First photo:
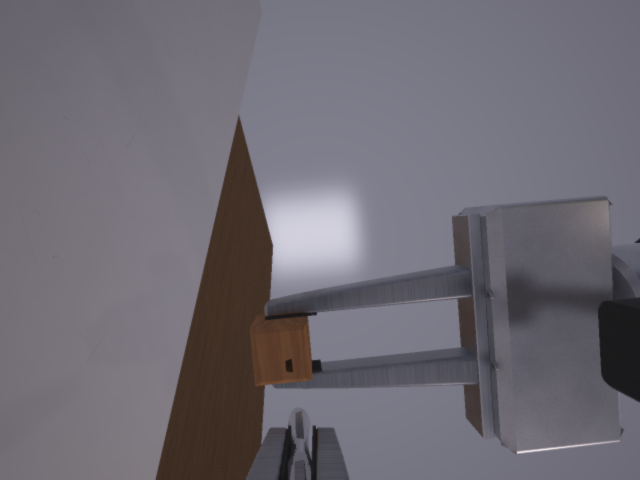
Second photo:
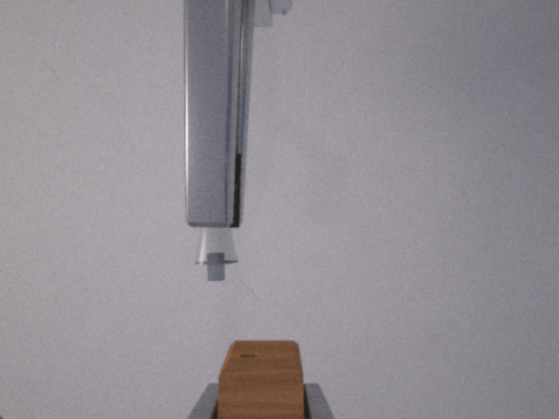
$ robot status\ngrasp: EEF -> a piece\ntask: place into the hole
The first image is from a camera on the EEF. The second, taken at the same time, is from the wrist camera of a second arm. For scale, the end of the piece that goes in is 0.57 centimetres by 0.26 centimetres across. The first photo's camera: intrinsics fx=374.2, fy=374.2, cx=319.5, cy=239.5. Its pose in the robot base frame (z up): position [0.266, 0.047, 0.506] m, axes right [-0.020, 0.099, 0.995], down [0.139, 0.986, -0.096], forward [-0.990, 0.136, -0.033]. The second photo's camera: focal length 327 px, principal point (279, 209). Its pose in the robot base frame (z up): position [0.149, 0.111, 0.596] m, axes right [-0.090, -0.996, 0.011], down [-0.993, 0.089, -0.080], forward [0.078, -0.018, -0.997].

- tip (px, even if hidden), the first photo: (299, 417)
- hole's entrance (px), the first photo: (289, 365)
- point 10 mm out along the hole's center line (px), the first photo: (287, 375)
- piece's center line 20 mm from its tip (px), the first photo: (300, 451)
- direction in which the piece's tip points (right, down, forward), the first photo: [-0.07, -0.07, 1.00]
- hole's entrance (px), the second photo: (248, 355)
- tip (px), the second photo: (216, 280)
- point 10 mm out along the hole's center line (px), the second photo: (248, 326)
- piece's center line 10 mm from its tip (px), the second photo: (216, 249)
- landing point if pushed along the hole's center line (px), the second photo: (216, 361)
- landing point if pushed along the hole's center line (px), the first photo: (300, 387)

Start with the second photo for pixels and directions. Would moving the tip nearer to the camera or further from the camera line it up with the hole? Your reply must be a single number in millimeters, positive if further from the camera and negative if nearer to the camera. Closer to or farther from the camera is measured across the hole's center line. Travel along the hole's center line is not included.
+3

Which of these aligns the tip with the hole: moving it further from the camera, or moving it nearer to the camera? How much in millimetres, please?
further, 3 mm

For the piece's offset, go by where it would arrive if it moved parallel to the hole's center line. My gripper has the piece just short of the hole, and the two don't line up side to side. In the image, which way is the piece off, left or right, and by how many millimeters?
Left, 11 mm

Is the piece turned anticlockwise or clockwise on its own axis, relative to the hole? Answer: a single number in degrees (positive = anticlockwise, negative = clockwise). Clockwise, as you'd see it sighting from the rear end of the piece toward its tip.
+1

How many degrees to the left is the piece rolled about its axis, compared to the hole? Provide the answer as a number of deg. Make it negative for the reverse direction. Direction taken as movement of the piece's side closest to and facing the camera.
-1

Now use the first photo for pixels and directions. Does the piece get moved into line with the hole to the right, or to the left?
left

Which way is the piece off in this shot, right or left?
It's off to the right.

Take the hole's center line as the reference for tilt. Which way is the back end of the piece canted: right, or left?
It's canted right.

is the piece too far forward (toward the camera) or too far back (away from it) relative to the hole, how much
too far back, 9 mm

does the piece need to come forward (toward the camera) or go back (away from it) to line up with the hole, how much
forward, 9 mm
